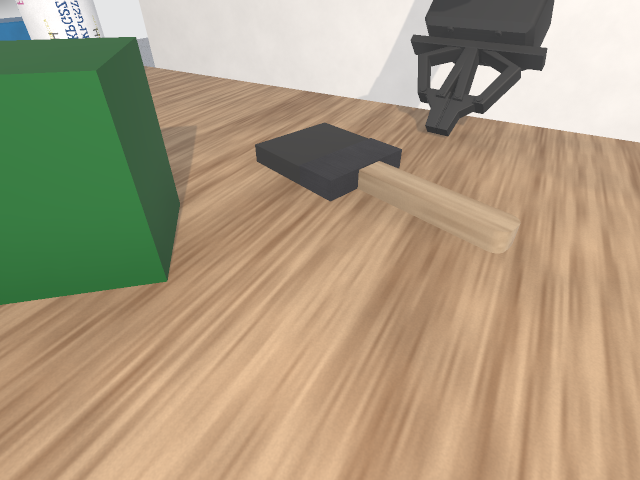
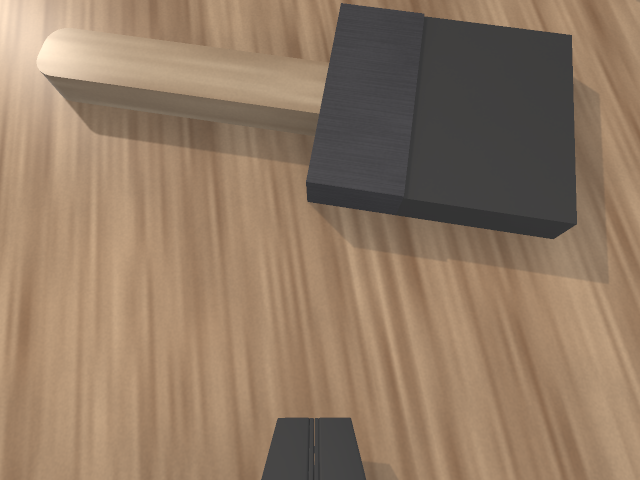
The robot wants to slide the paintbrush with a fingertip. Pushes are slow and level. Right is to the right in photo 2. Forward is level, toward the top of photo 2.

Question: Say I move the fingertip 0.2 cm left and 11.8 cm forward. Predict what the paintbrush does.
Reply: It slides, and turns clockwise by about 35° (seen from above).
